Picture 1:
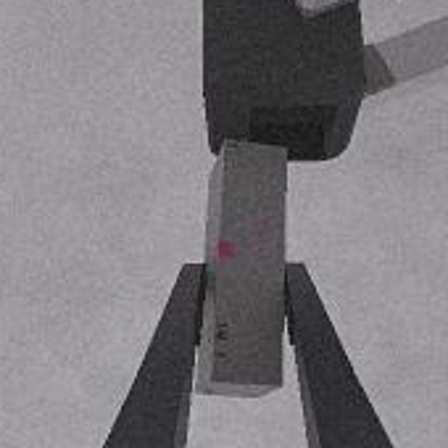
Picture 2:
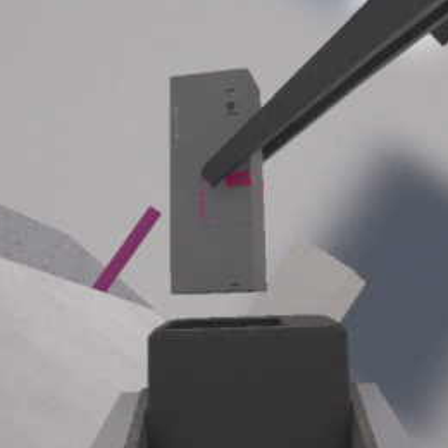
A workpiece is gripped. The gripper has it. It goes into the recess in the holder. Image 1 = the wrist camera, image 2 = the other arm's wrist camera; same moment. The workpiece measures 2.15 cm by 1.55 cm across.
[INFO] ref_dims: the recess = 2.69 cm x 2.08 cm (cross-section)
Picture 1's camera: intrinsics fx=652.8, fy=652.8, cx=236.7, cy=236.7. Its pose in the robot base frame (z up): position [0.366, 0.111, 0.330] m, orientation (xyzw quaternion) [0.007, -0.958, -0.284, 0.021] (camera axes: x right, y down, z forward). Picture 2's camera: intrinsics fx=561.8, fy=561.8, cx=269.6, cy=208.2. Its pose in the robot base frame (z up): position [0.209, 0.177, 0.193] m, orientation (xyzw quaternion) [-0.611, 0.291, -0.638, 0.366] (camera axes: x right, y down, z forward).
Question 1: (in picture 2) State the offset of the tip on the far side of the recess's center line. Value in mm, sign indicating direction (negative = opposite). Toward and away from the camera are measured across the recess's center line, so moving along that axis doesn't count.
+12
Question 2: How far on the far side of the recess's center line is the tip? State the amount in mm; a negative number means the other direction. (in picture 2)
+12
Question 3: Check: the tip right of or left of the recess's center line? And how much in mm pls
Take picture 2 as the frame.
Left, 1 mm
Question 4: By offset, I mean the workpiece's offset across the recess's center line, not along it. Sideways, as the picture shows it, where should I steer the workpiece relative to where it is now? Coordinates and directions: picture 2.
Further right
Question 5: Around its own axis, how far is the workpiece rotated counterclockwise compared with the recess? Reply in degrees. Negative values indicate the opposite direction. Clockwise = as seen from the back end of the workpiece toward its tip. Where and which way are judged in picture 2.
-13.3
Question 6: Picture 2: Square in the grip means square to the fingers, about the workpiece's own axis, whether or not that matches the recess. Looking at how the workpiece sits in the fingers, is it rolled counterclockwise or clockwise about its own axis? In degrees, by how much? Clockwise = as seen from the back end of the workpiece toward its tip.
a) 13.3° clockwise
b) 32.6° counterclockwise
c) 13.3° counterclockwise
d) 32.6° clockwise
a
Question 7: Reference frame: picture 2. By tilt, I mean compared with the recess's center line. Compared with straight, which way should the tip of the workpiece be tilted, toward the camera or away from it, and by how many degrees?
Away from the camera, 3.4°
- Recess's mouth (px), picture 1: (290, 134)
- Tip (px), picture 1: (246, 161)
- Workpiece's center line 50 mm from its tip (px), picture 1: (237, 357)
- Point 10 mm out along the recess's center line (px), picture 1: (292, 169)
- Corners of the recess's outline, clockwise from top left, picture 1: (250, 107), (338, 105), (325, 158), (250, 159)
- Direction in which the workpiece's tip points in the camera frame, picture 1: [0.04, -0.94, 0.35]
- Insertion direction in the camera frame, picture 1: [-0.02, -0.93, 0.36]
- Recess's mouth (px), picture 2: (225, 323)
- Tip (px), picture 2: (220, 293)
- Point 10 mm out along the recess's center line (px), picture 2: (224, 281)
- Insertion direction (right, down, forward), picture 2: [0.03, 0.99, -0.11]
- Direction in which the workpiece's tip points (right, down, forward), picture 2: [0.03, 0.98, -0.17]
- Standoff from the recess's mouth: 7 mm
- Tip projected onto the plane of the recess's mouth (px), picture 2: (220, 319)
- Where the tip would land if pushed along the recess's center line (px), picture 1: (245, 138)
